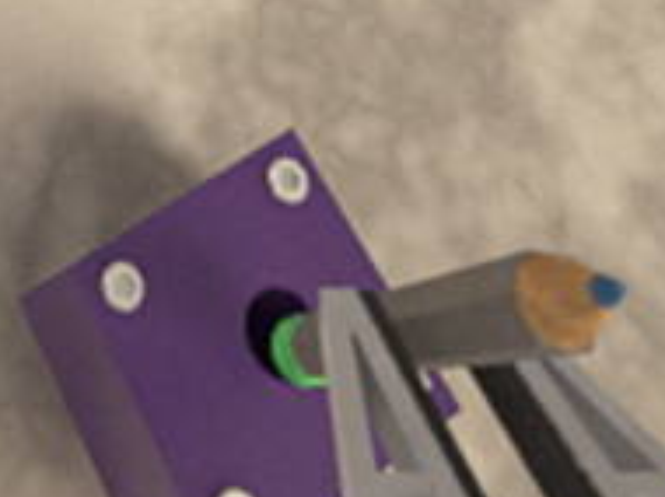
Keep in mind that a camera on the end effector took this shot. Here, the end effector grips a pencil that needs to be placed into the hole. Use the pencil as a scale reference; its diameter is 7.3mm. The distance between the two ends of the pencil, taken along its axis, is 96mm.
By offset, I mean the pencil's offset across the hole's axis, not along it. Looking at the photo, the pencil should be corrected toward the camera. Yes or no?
No
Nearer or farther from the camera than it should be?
nearer
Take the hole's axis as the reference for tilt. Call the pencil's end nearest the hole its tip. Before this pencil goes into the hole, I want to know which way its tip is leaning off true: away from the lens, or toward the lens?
Away from the lens
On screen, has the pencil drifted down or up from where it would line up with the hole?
Down
